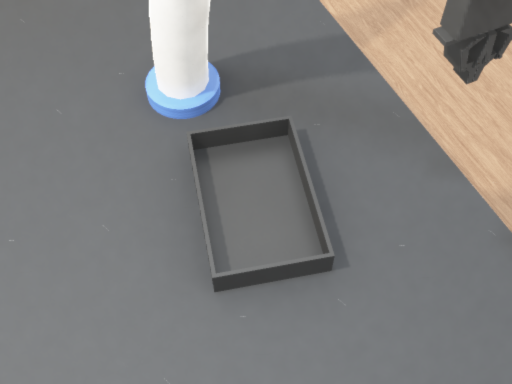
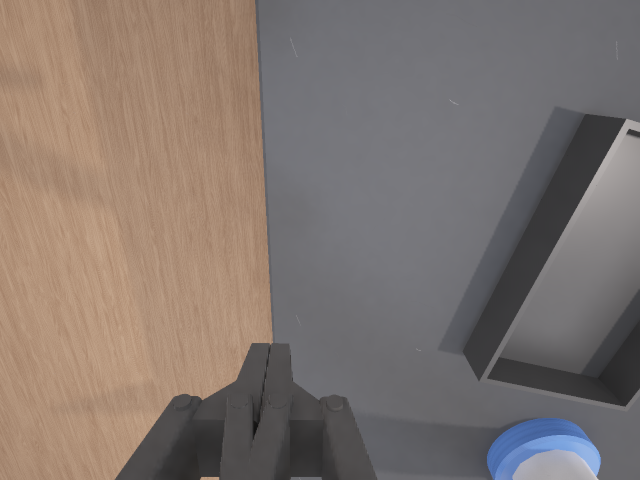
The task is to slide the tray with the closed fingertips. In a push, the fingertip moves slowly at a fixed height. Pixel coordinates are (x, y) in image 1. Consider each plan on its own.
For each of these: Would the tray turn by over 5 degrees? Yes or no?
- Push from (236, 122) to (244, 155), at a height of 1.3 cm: No
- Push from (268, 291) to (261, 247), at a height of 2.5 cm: No
